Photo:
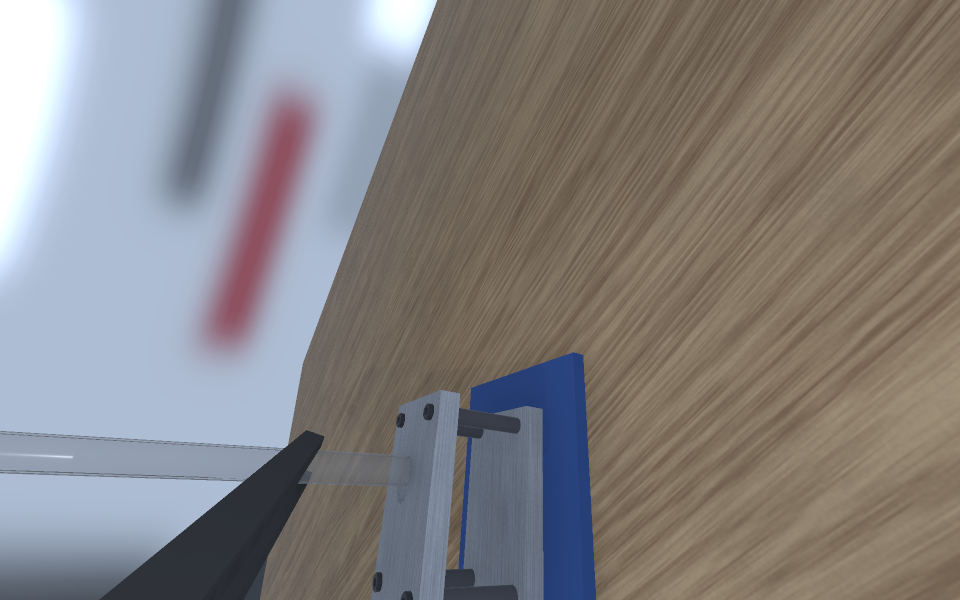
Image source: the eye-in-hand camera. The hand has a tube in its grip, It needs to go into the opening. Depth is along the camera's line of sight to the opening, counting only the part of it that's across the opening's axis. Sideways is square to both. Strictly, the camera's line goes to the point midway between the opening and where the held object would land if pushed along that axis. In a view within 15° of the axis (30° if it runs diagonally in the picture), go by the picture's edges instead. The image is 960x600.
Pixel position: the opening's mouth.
x=402, y=486
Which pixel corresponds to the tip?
x=407, y=470
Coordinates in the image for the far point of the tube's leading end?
x=403, y=470
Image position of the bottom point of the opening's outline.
x=400, y=503
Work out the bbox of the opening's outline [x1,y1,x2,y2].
[396, 469, 408, 503]
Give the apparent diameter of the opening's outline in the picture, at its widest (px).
34 px
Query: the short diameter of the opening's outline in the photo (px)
11 px
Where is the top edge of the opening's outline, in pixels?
x=404, y=469
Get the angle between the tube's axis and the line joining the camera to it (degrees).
76.1°
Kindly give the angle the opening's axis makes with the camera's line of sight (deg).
69.6°
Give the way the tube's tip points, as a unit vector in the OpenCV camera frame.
[0.92, 0.20, 0.35]
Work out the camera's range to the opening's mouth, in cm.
13.2 cm
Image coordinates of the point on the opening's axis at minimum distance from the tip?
x=399, y=485
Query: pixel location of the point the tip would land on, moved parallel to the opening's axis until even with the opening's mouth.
x=410, y=471
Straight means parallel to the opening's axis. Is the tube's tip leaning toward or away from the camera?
It's leaning toward the camera.
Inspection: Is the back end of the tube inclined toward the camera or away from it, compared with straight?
The back end is inclined 6.9° away from the camera.
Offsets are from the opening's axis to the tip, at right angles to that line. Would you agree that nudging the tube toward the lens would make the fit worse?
Yes
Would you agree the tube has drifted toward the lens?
Yes
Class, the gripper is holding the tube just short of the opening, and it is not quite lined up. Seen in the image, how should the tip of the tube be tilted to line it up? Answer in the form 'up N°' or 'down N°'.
down 1.9°
